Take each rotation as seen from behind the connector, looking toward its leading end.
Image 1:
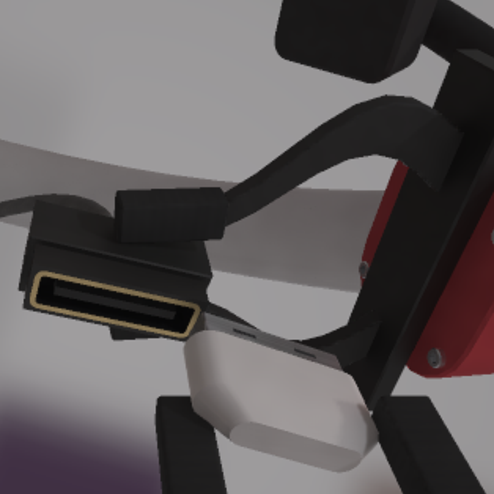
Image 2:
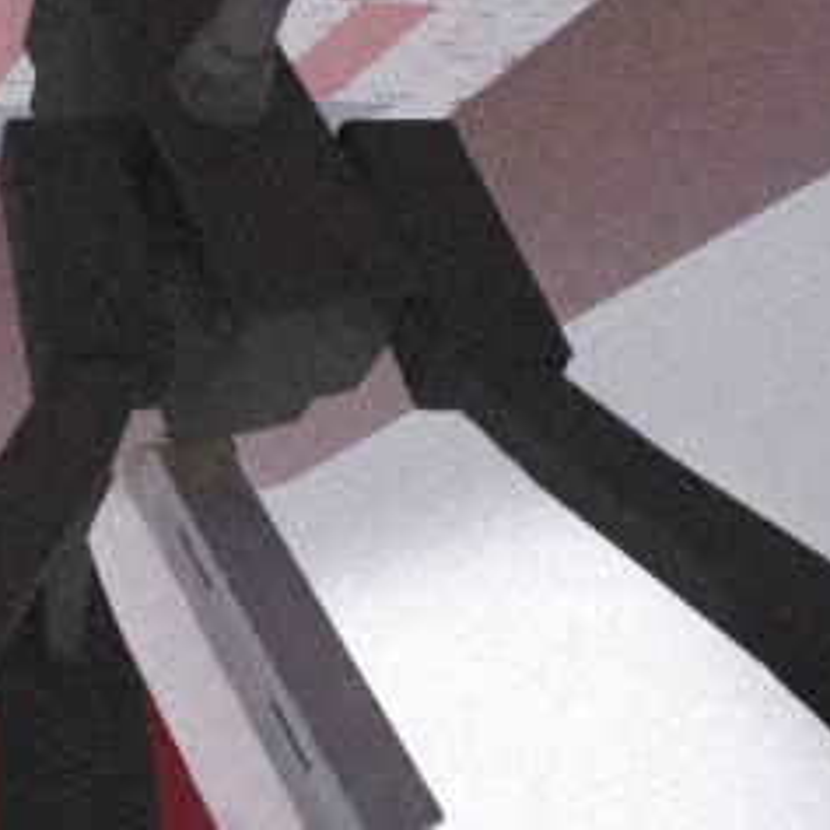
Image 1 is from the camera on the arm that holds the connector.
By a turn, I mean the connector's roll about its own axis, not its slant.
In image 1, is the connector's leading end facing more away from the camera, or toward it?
away

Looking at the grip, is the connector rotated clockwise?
yes

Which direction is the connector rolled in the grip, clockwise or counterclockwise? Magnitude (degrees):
clockwise, 21.4°
